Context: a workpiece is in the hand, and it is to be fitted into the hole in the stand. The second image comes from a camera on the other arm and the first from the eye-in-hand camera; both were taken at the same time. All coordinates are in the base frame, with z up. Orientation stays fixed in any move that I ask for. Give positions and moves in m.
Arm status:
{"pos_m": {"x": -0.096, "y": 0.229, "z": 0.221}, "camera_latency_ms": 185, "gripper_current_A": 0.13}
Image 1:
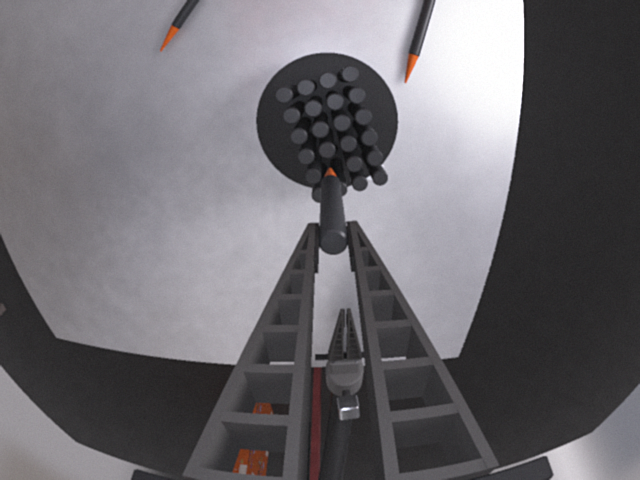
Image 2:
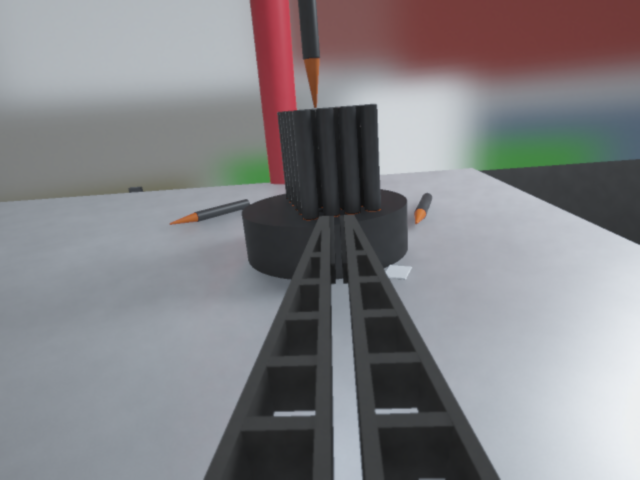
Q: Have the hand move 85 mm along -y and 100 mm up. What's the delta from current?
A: {"x": 0.000, "y": -0.085, "z": 0.100}

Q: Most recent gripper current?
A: 0.13 A
